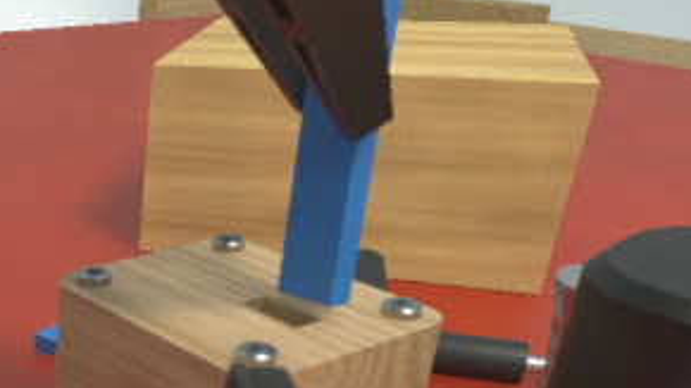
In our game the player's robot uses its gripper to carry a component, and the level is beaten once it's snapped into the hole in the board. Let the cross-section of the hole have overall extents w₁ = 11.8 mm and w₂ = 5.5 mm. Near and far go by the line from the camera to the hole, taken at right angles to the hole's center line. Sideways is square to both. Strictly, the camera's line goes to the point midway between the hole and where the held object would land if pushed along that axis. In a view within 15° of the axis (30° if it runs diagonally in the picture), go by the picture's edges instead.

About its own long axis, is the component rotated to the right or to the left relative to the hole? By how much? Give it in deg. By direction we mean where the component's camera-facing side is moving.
Left, 2°

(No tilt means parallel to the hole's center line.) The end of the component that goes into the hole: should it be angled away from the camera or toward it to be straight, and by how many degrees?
Away from the camera, 6°

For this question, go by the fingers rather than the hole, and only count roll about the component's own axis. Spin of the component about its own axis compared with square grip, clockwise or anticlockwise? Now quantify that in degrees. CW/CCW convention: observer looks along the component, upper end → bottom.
Anticlockwise, 21°

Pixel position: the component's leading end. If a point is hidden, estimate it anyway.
(312, 296)

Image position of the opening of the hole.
(279, 311)

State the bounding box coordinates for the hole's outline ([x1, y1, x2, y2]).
[237, 296, 322, 328]

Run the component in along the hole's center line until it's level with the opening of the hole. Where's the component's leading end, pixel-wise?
(309, 311)

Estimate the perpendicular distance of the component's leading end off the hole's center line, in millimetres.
4.6 mm

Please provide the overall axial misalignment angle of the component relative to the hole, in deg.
6°
